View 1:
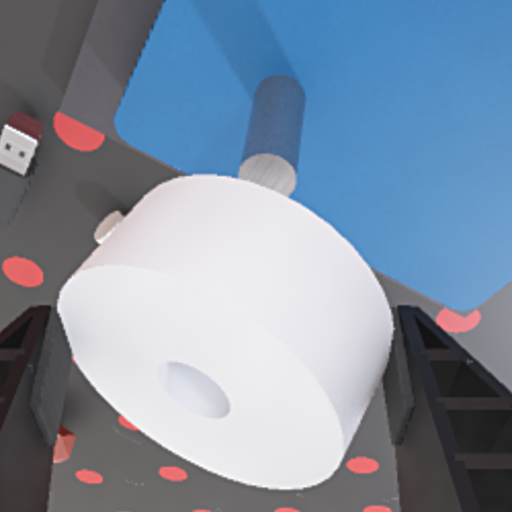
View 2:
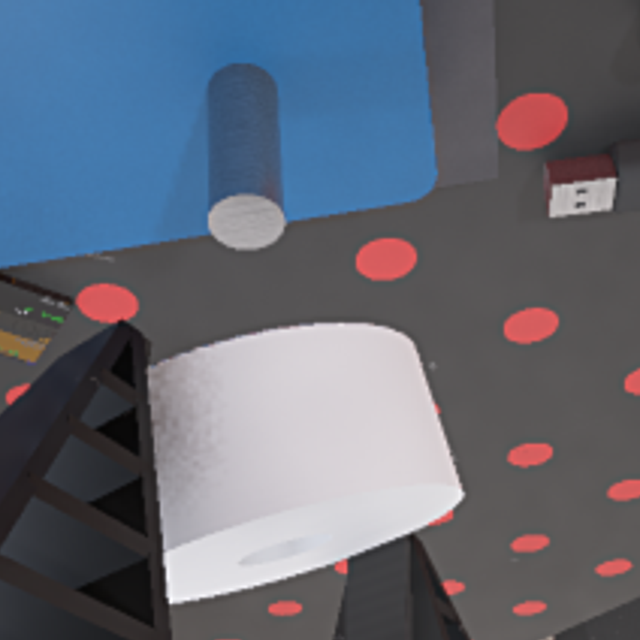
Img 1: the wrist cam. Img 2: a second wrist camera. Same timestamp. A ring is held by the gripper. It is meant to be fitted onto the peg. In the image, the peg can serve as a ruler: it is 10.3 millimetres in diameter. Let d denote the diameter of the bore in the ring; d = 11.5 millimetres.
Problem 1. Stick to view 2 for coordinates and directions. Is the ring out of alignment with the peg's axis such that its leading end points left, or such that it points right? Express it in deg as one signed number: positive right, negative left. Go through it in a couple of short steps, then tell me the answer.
Leading end at (242, 404)
10 mm back along its center line: (265, 482)
If it were straight, that would be at (244, 477)
The difference has a component of 20.7 px right
At about 8.58 px/mm, that's 20.7 / 8.58 = 2.4 mm
Its rear end leans asin(2.4 / 10) = 14° that way, so its leading end points left
=> -14
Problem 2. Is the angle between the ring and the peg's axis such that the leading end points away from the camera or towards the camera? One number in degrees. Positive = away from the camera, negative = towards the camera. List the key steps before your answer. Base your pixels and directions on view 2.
If it were straight, the ring would be seen about 56° from end-on
It's seen about 72° from end-on
Its rear end leans 72 - 56 = 16° away from the camera, so its leading end points towards the camera
=> -16
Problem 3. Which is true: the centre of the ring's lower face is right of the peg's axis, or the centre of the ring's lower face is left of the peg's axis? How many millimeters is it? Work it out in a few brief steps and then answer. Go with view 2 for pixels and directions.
Leading end at (242, 404), peg at (246, 222)
Gap along the axis ≈ 29.4 mm
Pushed straight on, it lands at (238, 220)
Its miss has a component of 8.4 px left
Scale that way ≈ 7.51 px/mm
Offset = 8.4 / 7.51 = 1.1 mm
=> 1.1 mm left
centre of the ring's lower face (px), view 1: (254, 299)
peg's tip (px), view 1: (267, 178)
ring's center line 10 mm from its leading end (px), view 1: (223, 346)
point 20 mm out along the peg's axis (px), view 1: (254, 258)
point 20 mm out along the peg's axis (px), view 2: (250, 343)
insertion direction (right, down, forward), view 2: [-0.07, -0.89, 0.46]
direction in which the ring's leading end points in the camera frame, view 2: [-0.29, -0.94, 0.18]
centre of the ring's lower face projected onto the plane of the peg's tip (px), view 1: (273, 176)
